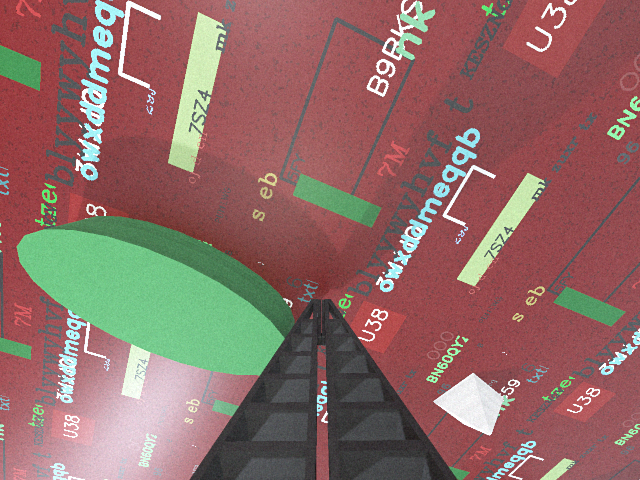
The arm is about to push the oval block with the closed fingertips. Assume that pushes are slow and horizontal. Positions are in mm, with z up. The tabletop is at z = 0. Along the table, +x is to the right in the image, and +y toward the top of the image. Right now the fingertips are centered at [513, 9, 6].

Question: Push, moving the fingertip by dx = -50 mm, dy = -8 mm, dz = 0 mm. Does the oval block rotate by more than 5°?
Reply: Yes

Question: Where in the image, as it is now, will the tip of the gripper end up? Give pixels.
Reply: [245, 312]

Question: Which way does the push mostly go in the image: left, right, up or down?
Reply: left

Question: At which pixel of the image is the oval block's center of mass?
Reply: [179, 296]

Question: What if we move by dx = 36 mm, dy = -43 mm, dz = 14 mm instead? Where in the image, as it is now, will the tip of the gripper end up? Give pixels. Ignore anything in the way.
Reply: [377, 373]

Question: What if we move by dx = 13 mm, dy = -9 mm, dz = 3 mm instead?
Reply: [342, 317]
